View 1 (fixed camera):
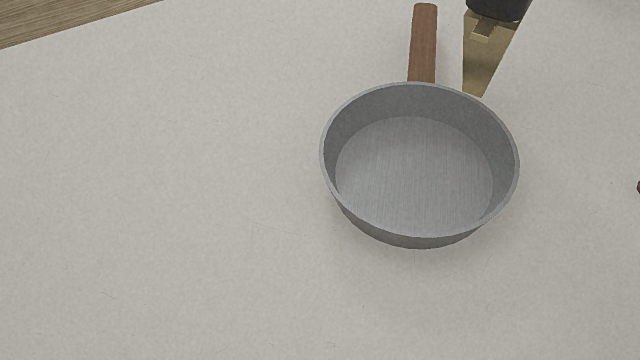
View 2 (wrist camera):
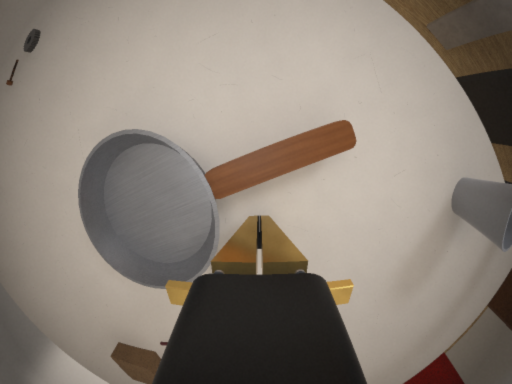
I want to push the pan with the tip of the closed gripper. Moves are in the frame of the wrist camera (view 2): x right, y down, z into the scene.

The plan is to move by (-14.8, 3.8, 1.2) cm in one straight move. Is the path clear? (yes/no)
no
